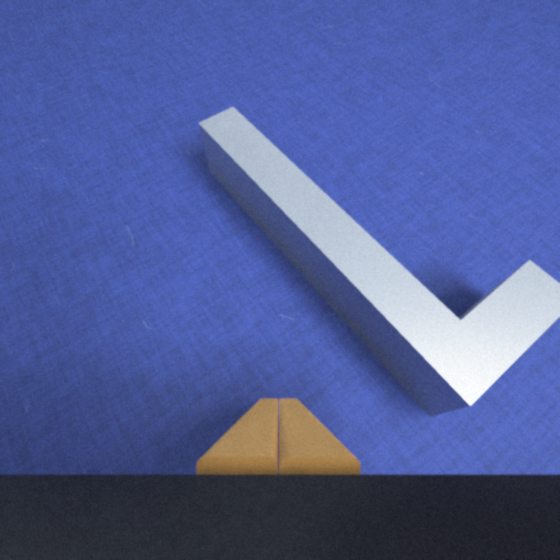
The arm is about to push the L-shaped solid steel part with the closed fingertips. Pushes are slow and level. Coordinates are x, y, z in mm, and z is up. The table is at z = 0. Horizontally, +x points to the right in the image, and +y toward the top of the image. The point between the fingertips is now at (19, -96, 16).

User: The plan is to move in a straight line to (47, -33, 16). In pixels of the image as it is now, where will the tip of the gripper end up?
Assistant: (349, 244)

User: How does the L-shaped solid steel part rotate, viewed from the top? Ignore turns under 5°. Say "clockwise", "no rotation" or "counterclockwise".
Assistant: no rotation

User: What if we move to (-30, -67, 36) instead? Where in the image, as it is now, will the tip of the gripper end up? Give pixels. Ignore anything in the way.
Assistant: (114, 300)
